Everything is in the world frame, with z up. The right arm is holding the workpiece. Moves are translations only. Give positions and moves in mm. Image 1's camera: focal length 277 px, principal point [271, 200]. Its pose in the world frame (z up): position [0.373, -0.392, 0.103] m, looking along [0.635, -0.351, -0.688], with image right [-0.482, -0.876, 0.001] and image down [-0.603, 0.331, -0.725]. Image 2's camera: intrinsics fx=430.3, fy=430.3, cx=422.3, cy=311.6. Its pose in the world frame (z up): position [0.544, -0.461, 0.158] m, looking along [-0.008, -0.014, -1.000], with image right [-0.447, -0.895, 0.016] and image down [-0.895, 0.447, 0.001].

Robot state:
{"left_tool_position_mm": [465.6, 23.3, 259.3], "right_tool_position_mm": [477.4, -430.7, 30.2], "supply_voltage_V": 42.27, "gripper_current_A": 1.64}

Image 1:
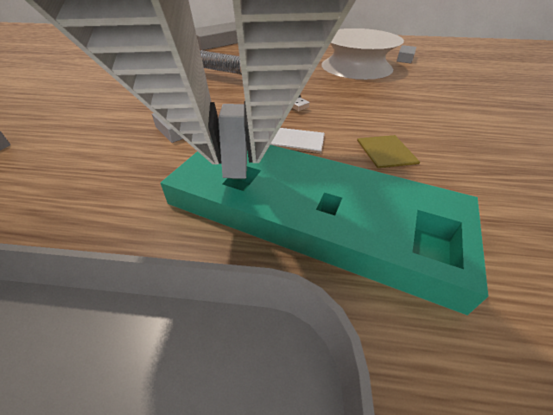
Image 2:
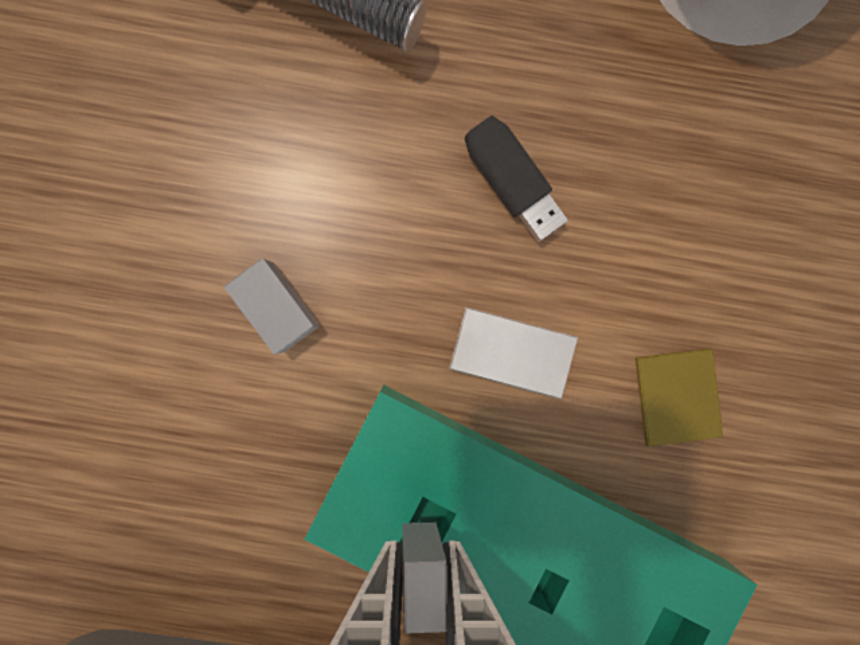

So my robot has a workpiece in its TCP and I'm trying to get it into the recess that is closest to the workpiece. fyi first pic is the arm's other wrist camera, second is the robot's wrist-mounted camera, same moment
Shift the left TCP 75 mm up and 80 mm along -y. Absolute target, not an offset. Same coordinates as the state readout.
[465.6, -56.7, 334.3]

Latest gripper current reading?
1.64 A
